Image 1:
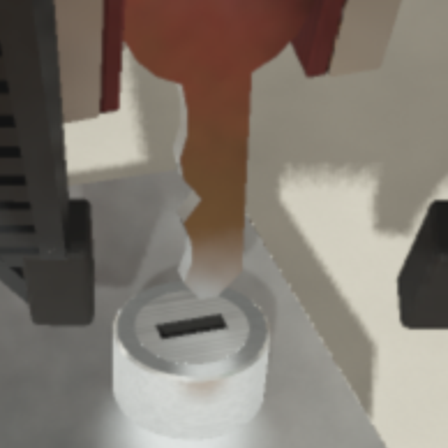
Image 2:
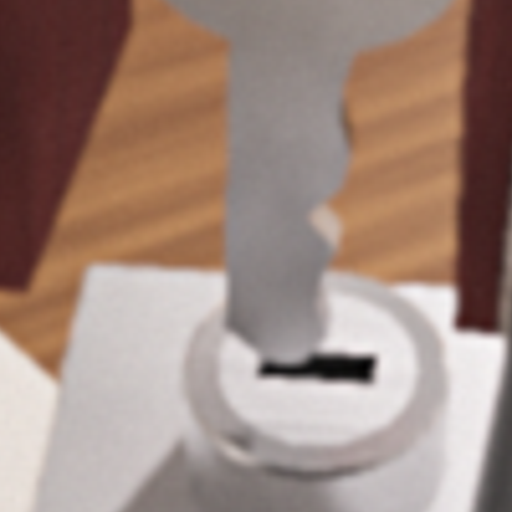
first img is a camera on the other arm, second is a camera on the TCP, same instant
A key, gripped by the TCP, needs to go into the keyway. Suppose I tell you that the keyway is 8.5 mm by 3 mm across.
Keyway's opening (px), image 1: (191, 326)
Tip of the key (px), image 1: (206, 290)
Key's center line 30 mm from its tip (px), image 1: (211, 63)
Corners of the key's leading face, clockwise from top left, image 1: (193, 286), (212, 282), (218, 295), (199, 298)
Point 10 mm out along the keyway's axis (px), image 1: (195, 260)
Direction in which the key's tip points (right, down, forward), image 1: [0.07, 0.73, 0.68]
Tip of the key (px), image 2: (282, 348)
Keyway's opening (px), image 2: (317, 366)
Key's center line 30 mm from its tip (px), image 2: (298, 17)
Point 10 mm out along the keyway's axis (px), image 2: (318, 269)
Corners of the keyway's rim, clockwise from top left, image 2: (260, 346), (379, 354), (375, 387), (255, 378)
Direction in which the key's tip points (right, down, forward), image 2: [-0.07, 0.76, 0.64]
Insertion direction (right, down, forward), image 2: [-0.04, 0.76, 0.64]
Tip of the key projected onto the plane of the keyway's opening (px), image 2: (283, 383)
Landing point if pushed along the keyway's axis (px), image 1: (204, 314)
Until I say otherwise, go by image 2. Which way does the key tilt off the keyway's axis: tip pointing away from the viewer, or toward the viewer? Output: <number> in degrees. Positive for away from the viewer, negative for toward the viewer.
0
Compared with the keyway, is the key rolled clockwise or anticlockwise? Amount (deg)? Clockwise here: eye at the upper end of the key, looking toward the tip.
0°
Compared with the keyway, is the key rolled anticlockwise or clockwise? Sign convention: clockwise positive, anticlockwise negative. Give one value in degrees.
0
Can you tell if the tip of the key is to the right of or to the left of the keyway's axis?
Left
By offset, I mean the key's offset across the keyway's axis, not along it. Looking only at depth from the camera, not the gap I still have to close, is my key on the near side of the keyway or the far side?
It's on the near side.
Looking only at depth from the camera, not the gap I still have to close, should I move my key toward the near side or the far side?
Toward the far side.
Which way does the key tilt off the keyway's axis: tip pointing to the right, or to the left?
Left
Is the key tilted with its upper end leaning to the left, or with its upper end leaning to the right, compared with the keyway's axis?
Right
